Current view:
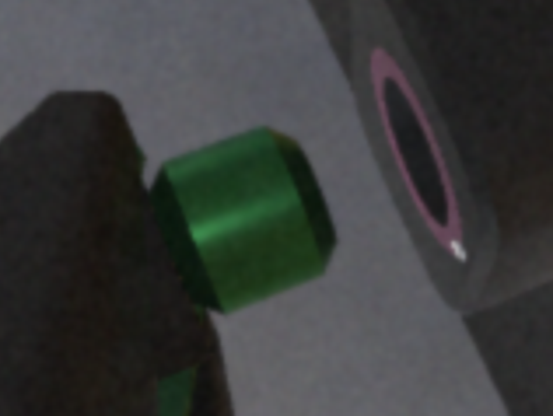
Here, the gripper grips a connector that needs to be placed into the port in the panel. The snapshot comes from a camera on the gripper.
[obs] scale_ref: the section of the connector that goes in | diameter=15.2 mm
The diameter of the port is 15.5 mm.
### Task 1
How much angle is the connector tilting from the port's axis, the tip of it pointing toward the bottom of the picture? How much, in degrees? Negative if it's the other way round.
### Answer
0.0
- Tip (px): (315, 192)
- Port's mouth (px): (415, 152)
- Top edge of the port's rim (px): (385, 77)
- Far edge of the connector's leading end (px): (310, 194)
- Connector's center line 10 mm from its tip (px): (212, 232)
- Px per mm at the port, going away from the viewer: 2.0

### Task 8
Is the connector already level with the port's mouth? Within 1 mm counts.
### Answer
No
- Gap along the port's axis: 10 mm
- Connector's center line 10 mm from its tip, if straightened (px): (212, 231)
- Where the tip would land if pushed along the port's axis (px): (415, 153)
